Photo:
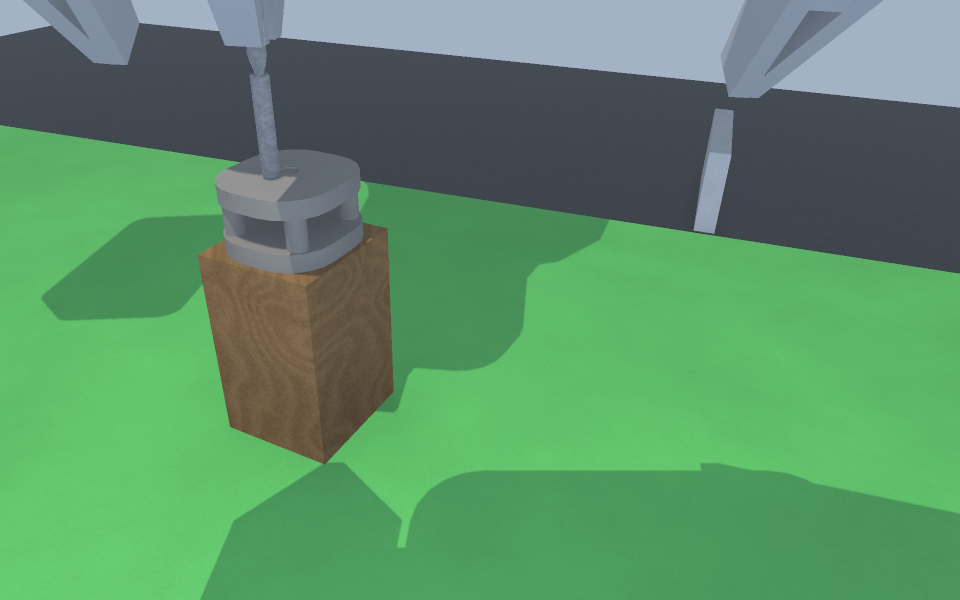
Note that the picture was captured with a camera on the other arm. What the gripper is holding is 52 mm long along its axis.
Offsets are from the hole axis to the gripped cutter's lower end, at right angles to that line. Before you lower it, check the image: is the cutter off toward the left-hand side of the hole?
Yes
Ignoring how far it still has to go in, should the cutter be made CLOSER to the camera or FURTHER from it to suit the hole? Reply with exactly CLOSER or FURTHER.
FURTHER
